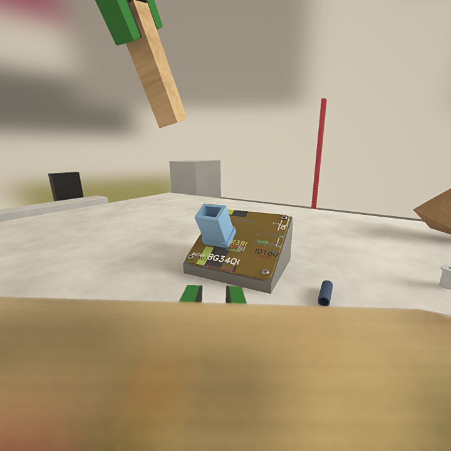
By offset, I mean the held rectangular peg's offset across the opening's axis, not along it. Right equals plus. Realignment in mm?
3 mm

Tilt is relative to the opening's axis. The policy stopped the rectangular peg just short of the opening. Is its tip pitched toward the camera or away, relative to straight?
Its tip is pitched toward the camera.
